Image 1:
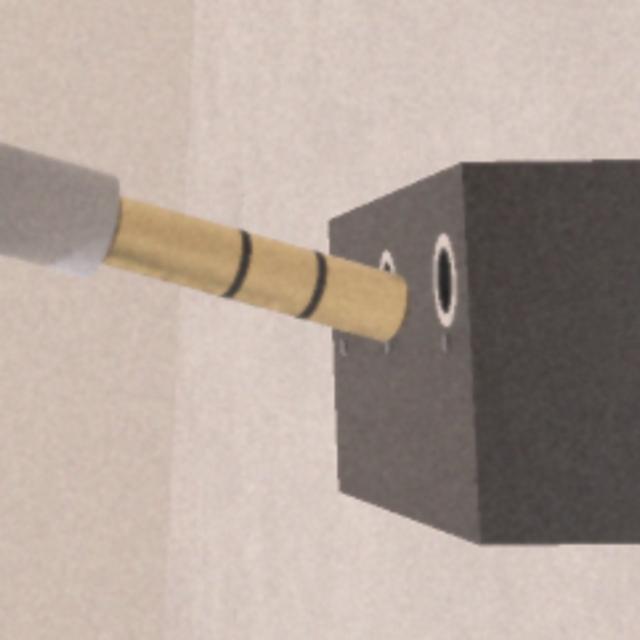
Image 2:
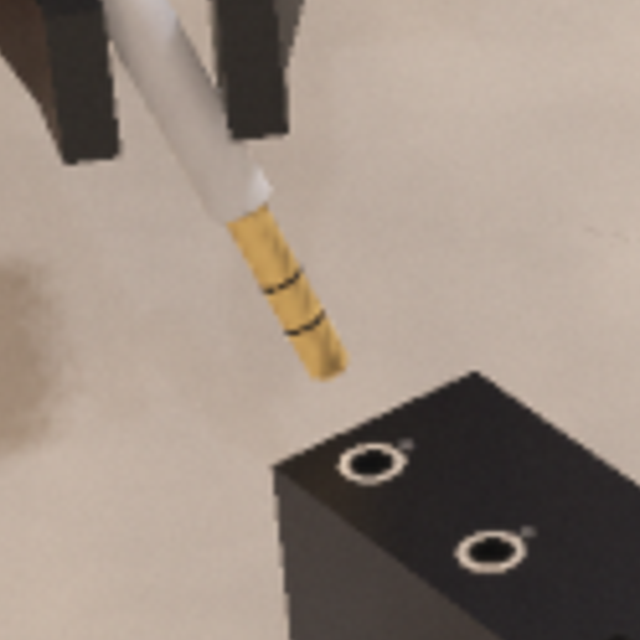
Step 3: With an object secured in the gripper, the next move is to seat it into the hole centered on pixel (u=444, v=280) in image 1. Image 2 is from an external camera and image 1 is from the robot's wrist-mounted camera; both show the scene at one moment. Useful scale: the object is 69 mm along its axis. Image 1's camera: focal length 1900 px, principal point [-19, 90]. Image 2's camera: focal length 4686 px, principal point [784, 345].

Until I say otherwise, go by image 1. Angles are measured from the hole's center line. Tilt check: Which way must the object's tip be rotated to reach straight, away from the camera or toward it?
The tip must be rotated 15° toward the camera.
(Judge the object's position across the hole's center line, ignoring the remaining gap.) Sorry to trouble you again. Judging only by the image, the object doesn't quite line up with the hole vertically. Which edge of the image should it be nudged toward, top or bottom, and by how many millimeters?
Top, 2.8 mm
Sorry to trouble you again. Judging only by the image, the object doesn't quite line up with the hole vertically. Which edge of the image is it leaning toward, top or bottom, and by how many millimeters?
Bottom, 2.8 mm
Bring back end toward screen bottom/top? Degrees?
Toward screen bottom, 15°
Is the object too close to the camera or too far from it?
Too close
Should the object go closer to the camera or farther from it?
Farther
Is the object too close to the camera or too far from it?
Too close
